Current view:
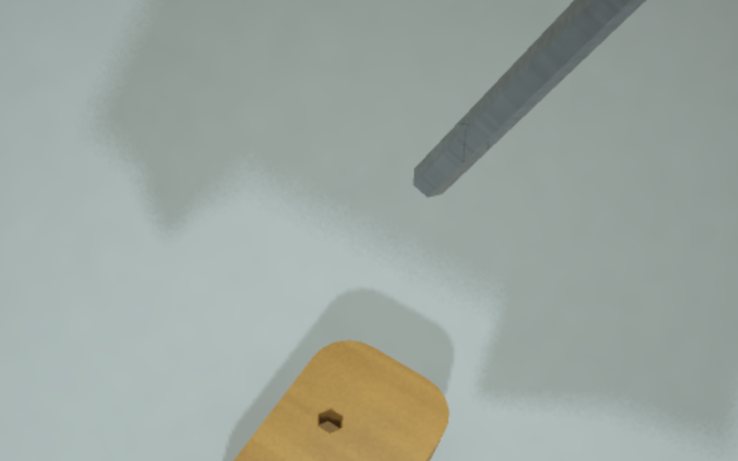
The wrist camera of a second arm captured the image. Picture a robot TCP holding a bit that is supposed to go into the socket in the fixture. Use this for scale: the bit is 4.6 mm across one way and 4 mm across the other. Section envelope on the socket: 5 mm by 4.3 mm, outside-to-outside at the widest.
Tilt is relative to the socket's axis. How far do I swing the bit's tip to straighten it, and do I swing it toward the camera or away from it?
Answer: 2°, toward the camera
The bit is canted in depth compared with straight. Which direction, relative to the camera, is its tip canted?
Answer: Away from the camera
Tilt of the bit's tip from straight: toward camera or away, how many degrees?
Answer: Away, 2°
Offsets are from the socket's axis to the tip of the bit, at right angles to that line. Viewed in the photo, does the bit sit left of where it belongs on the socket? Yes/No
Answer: No
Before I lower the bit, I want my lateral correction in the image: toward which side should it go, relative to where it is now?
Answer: The left.
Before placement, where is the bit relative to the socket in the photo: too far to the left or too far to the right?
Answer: It's too far to the right.
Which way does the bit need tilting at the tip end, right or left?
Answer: Right
